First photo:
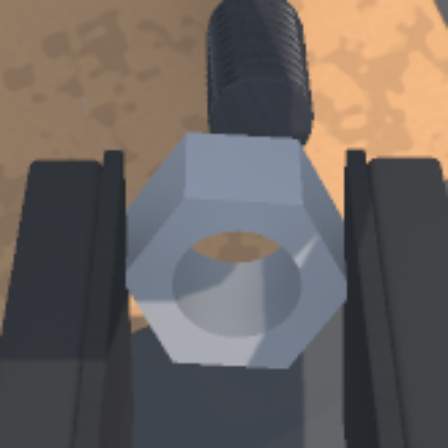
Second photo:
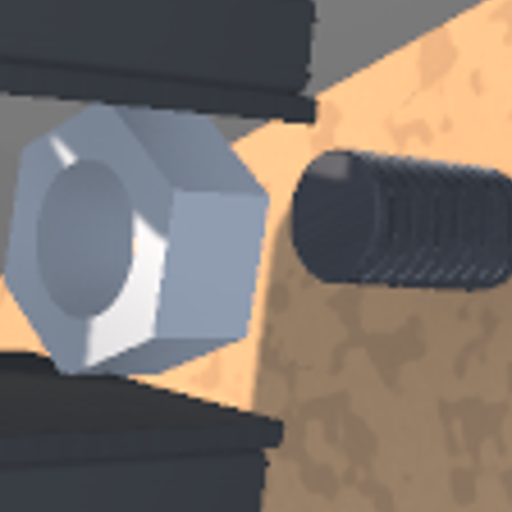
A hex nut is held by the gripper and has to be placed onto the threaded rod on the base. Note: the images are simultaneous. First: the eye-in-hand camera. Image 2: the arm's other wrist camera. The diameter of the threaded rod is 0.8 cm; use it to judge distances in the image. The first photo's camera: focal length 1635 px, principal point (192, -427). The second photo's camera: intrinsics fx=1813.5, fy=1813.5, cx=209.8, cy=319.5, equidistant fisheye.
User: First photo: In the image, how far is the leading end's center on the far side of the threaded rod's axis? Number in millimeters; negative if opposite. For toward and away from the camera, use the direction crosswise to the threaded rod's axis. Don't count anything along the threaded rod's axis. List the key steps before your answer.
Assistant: The first photo: leading end at (235, 212), threaded rod at (261, 123)
The second photo: leading end at (182, 242), threaded rod at (331, 215)
Let g be the gap along the axis, d the offset away from the first photo's camera, and s the offset to the right in the first photo
s ≈ -2.2 mm
In the first photo it looks 5.6 mm out along the axis: 0.55 g + 0.84 d + 0.01 s = 5.6
In the second photo it looks 7.8 mm out along the axis: 0.73 g - 0.68 d = 7.8
Solving: g = 10.5 mm, d = -0.2 mm
Answer: -0.2
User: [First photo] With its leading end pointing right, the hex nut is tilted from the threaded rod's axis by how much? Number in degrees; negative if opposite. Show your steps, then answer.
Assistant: Leading end at (235, 212)
10 mm back along its center line: (237, 322)
If it were straight, that would be at (240, 314)
The difference has a component of 3.5 px left
At about 16.18 px/mm, that's 3.5 / 16.18 = 0.2 mm
Its tail end leans asin(0.2 / 10) = 1° that way, so its leading end points right
Answer: 1
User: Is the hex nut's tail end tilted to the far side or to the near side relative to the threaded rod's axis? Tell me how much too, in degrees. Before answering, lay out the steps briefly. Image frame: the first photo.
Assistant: If it were straight, the hex nut would be seen about 36° from end-on
It's seen about 39° from end-on
Its tail end leans 39 - 36 = 3° to the far side, so its leading end points to the near side
Answer: Far side, 3°
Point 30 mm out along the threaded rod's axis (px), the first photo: (284, 431)
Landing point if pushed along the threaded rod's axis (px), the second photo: (325, 252)
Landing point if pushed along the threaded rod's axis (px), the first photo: (231, 123)
